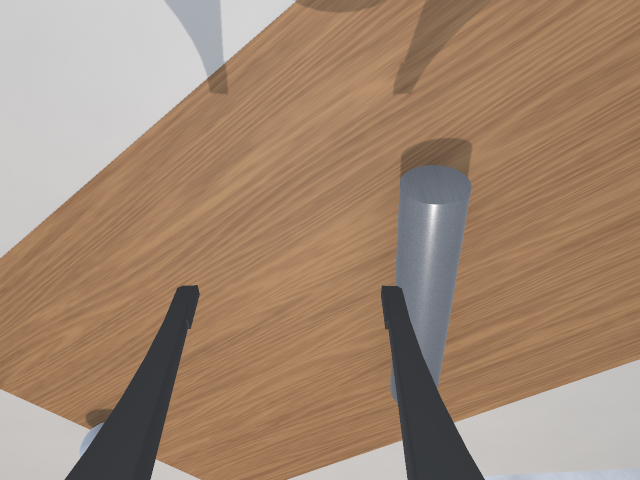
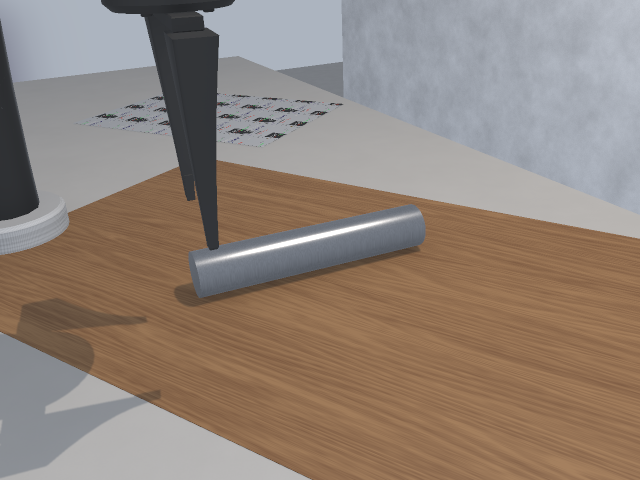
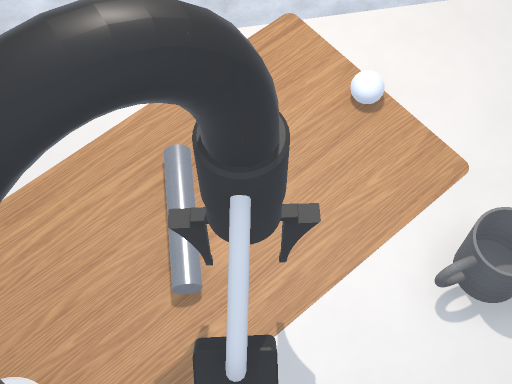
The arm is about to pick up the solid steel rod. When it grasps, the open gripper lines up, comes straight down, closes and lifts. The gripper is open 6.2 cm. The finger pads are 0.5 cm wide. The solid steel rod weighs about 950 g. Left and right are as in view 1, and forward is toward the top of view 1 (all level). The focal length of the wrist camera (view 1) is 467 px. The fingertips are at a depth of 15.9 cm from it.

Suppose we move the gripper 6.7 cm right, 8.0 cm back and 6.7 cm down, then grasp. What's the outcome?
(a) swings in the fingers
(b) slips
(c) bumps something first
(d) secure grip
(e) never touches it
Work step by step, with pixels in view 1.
Open fingertips: (366, 300) and (476, 301)
Their height above the table: 1.1 cm
Way in: clear.
The fingers overlap it by 2.0 cm from their tips.
Width at the pads: 3.0 cm
Once gripped, the pads press on it about 5° from head-on.
Weight: about 950 g
Center of mass: (422, 307), 0.1 cm horizontally from the middle of where it's gripped
The pads can hold that.
Answer: d

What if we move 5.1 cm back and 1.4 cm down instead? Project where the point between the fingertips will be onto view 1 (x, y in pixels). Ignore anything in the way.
(296, 347)

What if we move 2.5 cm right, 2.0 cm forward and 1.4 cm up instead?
(369, 279)

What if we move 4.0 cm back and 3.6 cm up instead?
(289, 448)

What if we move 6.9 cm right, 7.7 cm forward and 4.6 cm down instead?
(511, 7)
